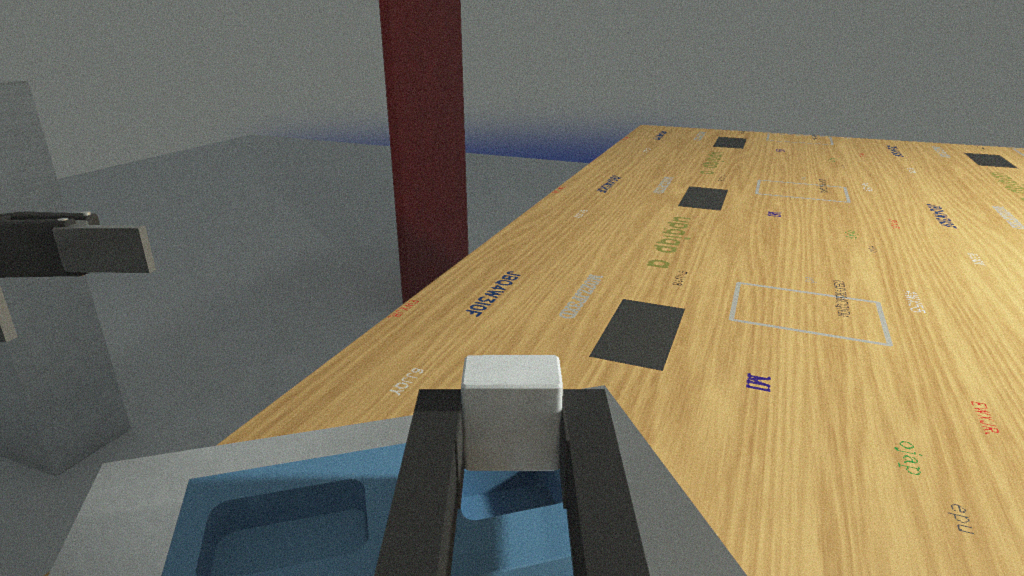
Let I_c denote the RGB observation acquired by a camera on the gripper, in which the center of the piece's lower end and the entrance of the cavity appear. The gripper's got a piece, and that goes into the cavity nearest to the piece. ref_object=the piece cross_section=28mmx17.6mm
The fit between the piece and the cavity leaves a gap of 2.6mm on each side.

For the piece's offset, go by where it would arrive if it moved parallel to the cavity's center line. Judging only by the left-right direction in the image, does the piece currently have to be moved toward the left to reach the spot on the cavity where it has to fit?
Yes
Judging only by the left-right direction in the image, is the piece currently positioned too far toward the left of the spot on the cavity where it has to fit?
No
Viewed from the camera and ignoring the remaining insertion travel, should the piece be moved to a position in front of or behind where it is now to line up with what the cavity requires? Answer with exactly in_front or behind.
behind
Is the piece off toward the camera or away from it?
toward
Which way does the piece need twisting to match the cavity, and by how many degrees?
Counterclockwise, 15°
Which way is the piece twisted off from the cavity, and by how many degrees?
Clockwise, 15°
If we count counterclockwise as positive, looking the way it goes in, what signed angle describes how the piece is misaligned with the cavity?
-15°
